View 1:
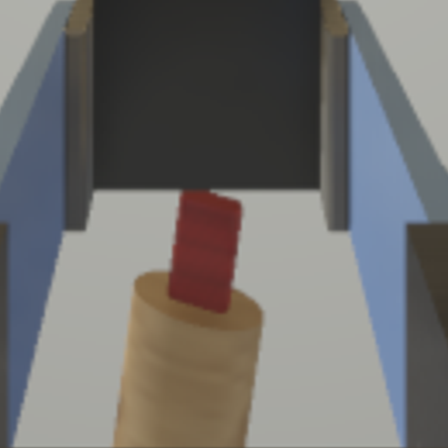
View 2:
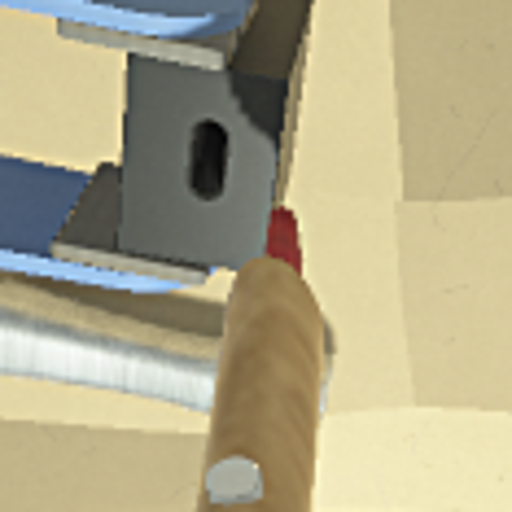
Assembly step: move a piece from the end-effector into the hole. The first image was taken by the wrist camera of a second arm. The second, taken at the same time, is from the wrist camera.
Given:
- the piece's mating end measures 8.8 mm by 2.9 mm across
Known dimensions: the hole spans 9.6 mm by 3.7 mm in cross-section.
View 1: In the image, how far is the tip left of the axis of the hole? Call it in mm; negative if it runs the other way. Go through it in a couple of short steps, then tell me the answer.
Tip at [211, 199], hole at [218, 148]
Gap along the axis ≈ 12.5 mm
Pushed straight in, it lands at [211, 107]
Its miss has a component of 6.1 px left
Scale that way ≈ 7.79 px/mm
Offset = 6.1 / 7.79 = 0.8 mm
So: +0.8

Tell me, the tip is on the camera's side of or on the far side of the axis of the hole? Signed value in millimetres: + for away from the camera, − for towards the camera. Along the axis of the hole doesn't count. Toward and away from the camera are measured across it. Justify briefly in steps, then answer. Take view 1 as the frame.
View 1: tip at [211, 199], hole at [218, 148]
View 2: tip at [286, 237], hole at [207, 160]
Let g be the gap along the axis, d the offset away from view 1's camera, and s the offset to the right in view 1
s ≈ -0.8 mm
In view 1 it looks 6.2 mm out along the axis: 0.89 g - 0.46 d = 6.2
In view 2 it looks 10.6 mm across the axis (right is positive): 0.97 d - 0.23 s = 10.6
Solving: g = 12.5 mm, d = 10.7 mm
So: +10.7

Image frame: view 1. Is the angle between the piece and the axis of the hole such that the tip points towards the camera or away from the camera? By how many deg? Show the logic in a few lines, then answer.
Tip at [211, 199]
30 mm back along its center line: [184, 402]
If it were straight, that would be at [211, 416]
The difference has a component of 11.2 px away from the camera
At about 5.56 px/mm, that's 11.2 / 5.56 = 2.0 mm
Its tail end leans asin(2.0 / 30) = 4° that way, so its tip points towards the camera
So: Towards, 4°

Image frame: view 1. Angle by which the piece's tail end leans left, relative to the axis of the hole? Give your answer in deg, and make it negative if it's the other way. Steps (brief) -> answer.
Tip at [211, 199]
30 mm back along its center line: [184, 402]
If it were straight, that would be at [211, 416]
The difference has a component of 28.0 px left
At about 7.34 px/mm, that's 28.0 / 7.34 = 3.8 mm
Its tail end leans asin(3.8 / 30) = 7° that way, so its tip points right
So: +7

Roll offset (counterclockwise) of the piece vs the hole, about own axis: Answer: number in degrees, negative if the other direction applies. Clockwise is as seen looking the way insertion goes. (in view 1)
+14

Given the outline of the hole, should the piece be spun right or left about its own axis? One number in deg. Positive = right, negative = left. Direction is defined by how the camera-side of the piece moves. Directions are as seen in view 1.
+14

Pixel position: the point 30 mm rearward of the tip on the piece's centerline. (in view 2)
[264, 438]

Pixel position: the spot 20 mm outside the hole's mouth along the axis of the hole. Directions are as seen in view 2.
[175, 250]

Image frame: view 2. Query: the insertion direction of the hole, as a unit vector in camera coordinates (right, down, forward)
[0.03, -0.60, 0.80]

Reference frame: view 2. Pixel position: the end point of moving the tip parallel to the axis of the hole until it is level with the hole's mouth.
[300, 183]
